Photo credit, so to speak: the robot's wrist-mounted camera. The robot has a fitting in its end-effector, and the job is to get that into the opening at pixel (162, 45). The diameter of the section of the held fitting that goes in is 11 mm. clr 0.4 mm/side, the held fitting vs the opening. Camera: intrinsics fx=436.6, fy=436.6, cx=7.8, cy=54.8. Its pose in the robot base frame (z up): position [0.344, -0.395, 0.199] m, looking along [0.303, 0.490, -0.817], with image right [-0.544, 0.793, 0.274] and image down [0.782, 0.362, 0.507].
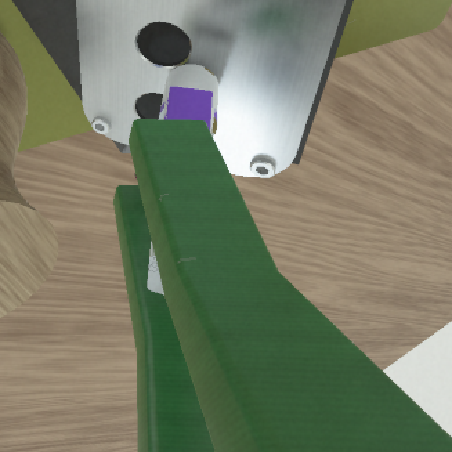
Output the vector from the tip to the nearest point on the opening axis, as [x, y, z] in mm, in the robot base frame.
[-2.7, -9.3, -5.1]
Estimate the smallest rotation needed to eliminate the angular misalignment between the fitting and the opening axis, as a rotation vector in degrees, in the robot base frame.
[3, 7, 3]
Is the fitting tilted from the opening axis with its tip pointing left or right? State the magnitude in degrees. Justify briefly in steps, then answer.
Tip at [191, 83]
10 mm back along its center line: [188, 110]
If it were straight, that would be at [182, 111]
The difference has a component of 5.4 px right
At about 5.18 px/mm, that's 5.4 / 5.18 = 1.0 mm
Its tail end leans asin(1.0 / 10) = 6° that way, so its tip points left
Answer: left, 6 deg
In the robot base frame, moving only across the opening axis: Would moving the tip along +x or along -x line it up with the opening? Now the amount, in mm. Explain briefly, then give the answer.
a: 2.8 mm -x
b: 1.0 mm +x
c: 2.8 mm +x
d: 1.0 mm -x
Move right ≈ -8.7 mm, along [-0.30, 0.65, 0.70]
Move farther from the camera ≈ -6.6 mm, along [0.82, 0.55, -0.16]
x: -8.7 × -0.3 + -6.6 × 0.82 = -2.8 mm
Answer: a
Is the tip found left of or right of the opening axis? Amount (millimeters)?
right, 8.7 mm
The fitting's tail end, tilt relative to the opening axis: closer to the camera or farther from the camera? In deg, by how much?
closer, 6 deg
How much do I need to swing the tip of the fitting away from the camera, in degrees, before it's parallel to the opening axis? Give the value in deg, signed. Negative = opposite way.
-6
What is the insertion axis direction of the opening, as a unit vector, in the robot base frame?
[-0.49, 0.52, -0.70]
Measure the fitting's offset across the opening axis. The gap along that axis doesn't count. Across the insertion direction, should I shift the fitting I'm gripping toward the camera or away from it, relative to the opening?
I should shift it toward the camera.
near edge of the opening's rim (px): [170, 24]
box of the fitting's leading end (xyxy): [167, 64, 217, 102]
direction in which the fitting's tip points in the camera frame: [0.39, -0.50, 0.77]
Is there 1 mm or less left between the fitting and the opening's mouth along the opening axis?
yes
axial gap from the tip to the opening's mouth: 0.9 mm
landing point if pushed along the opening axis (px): [192, 81]
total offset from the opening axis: 10.9 mm
